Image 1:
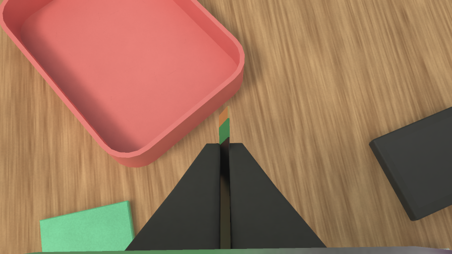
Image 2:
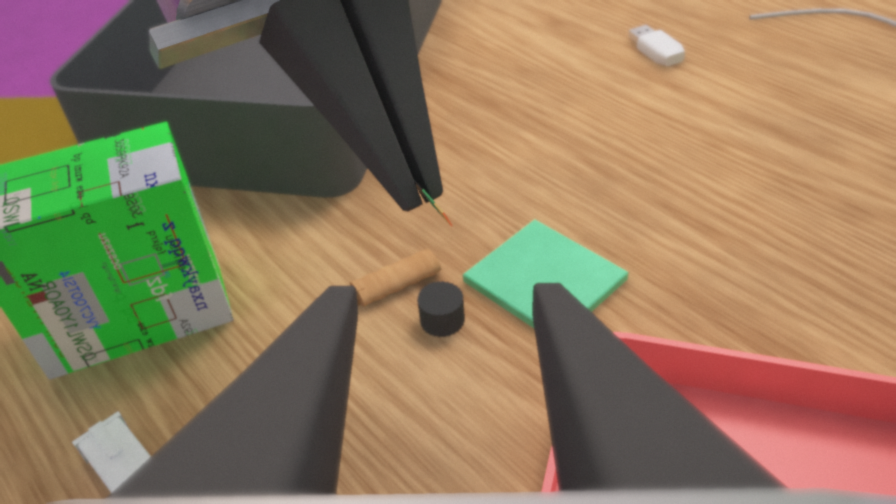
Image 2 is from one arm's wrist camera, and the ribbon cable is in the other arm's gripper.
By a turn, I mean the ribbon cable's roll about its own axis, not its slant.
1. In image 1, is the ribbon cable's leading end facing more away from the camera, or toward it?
Away

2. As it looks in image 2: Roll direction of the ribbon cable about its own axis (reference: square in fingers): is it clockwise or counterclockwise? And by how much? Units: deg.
Counterclockwise, 21.9°
